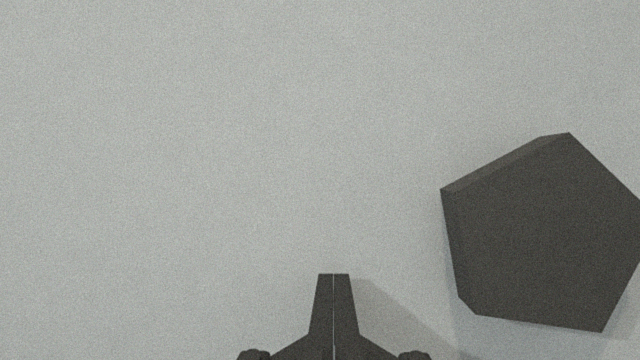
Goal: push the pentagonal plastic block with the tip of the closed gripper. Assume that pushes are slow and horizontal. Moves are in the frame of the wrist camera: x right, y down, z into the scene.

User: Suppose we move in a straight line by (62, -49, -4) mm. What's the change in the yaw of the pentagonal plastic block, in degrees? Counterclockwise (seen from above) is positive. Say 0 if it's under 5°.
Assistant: -45
